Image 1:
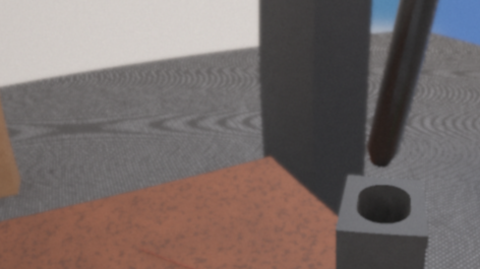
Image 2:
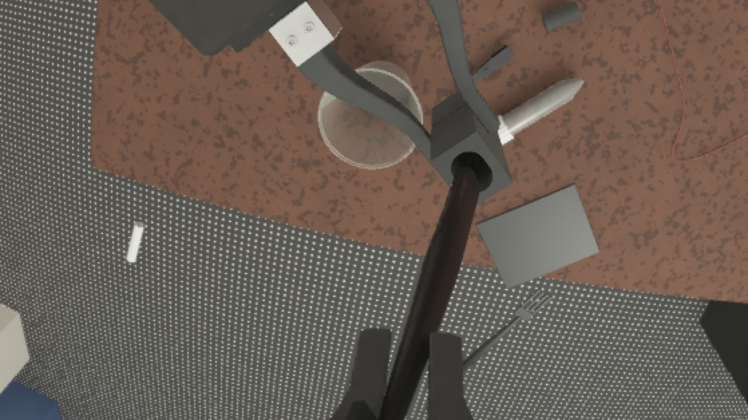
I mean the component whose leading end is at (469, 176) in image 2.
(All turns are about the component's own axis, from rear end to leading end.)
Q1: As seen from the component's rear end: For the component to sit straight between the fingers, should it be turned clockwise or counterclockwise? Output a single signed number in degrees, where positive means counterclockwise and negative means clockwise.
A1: -29
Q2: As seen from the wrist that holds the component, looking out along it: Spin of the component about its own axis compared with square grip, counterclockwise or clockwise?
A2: counterclockwise
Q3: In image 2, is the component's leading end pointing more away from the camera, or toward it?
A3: away
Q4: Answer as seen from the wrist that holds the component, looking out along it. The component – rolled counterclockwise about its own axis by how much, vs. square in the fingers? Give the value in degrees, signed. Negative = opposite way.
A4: +29
